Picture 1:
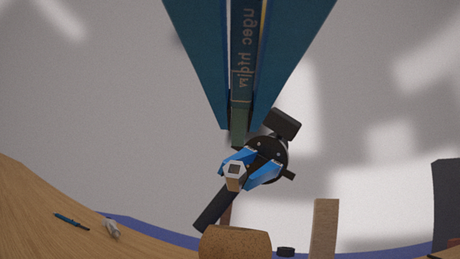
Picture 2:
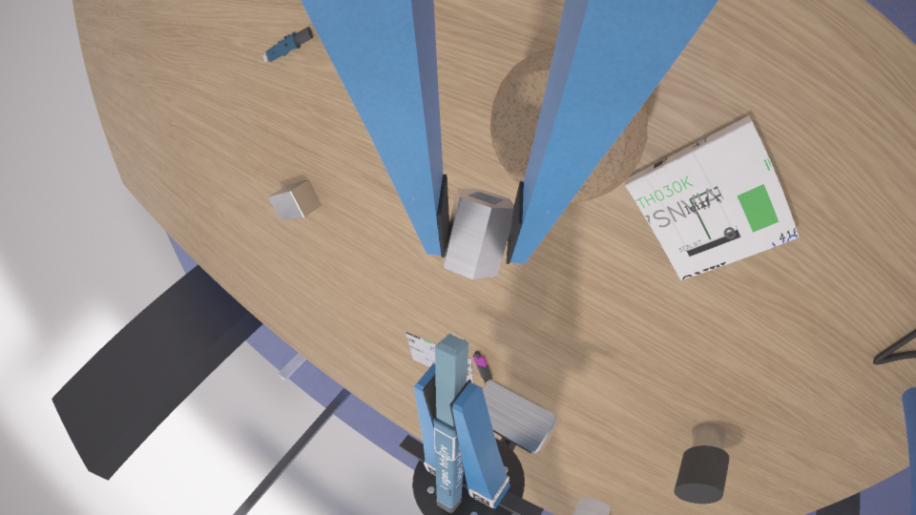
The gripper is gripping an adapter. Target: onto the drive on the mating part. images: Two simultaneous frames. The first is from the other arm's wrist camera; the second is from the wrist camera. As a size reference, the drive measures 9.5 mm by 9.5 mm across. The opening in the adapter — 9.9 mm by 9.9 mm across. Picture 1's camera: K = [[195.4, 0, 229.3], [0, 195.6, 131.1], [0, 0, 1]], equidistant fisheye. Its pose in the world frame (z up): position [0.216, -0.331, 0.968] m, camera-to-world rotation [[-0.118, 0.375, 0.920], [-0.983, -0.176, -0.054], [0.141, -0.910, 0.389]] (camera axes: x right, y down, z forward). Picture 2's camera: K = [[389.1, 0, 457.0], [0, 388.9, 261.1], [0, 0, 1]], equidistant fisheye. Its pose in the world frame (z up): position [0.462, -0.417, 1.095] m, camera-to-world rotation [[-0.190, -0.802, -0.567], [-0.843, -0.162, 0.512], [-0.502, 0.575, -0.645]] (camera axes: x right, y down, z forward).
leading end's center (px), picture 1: (234, 168)
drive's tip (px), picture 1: (237, 142)
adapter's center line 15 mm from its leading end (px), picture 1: (235, 177)
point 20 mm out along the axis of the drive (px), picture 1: (236, 153)
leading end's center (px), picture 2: (468, 265)
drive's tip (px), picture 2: (452, 341)
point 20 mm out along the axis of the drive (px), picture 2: (453, 297)
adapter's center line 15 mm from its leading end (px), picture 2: (478, 226)
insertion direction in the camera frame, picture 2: [-0.02, 0.86, 0.51]
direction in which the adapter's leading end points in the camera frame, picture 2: [-0.21, 0.89, 0.41]
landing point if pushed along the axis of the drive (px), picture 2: (466, 323)
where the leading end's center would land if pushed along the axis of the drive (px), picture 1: (235, 155)

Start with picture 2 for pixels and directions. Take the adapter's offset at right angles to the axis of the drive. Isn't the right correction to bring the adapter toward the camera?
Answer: Yes

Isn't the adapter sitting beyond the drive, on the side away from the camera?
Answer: Yes

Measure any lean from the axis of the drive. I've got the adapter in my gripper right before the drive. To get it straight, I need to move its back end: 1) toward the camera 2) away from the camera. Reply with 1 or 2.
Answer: 1

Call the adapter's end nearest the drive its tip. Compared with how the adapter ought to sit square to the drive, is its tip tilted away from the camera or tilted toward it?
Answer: Toward it

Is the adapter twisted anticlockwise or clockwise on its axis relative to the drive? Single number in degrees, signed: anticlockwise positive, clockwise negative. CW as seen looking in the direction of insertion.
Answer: 8

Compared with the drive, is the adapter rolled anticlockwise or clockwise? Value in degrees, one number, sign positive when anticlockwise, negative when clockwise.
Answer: 8

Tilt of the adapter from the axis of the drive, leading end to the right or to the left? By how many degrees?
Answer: 11° left

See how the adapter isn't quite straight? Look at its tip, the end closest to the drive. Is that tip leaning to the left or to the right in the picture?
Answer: Left

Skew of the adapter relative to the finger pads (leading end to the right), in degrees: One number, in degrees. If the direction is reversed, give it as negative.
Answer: -8

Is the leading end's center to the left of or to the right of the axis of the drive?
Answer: right

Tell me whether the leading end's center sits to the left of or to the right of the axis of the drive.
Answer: right

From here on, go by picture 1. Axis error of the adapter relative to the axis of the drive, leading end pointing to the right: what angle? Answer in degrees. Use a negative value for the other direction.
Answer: -6

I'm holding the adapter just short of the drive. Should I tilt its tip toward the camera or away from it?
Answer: Toward the camera.

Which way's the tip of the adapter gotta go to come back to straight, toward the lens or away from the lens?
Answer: Toward

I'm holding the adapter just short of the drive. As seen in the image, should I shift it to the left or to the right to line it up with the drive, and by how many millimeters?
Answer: To the right, 1 mm

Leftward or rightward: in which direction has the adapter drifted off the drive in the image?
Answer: Leftward

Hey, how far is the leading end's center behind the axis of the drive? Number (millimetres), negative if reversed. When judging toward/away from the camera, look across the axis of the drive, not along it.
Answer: -12

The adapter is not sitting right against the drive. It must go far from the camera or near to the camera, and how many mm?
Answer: Far from the camera, by 12 mm.
